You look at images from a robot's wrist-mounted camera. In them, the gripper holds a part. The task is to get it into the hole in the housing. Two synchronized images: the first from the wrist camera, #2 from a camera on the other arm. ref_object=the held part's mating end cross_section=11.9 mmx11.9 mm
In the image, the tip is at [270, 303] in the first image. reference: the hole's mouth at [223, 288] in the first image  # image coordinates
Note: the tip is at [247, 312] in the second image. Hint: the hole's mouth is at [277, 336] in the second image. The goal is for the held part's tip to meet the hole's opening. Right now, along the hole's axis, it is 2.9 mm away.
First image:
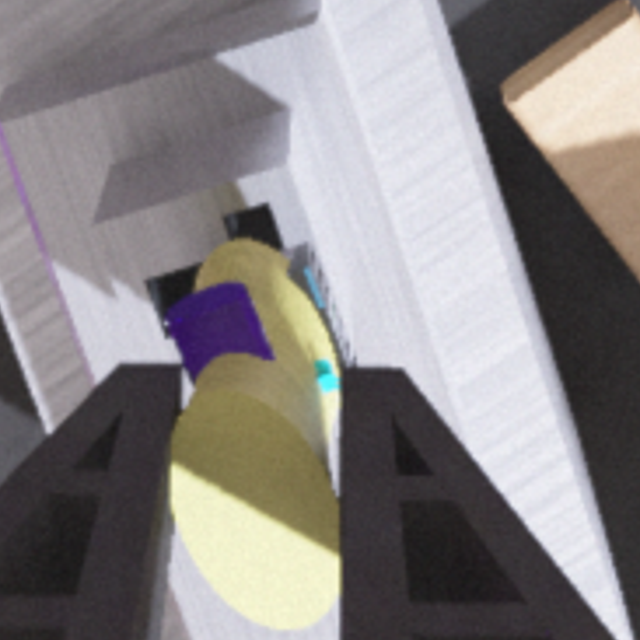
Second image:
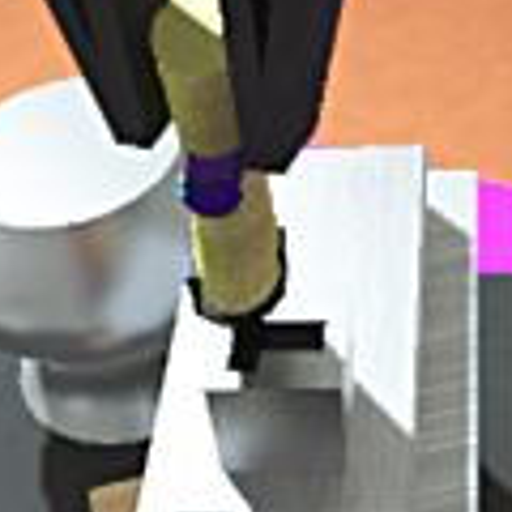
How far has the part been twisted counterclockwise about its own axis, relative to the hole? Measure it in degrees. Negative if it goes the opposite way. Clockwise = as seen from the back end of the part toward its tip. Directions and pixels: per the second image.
3

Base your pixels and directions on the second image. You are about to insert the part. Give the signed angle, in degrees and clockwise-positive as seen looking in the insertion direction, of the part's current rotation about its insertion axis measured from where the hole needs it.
-3°

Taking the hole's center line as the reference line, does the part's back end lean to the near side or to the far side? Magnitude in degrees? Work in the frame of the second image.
0 degrees

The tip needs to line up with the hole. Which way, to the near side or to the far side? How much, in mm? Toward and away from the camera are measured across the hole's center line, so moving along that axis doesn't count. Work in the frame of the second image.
2.4 mm to the near side

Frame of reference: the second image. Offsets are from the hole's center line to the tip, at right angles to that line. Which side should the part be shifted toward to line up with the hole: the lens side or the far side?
the lens side

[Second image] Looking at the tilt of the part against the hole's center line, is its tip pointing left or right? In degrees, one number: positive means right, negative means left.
0
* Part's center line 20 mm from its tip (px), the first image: [264, 395]
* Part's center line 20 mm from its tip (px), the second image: [229, 187]
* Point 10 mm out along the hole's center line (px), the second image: [271, 279]
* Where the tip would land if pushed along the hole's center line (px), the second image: [249, 328]
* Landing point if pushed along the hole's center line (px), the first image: [271, 291]

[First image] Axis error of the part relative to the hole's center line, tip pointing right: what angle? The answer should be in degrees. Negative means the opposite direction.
0
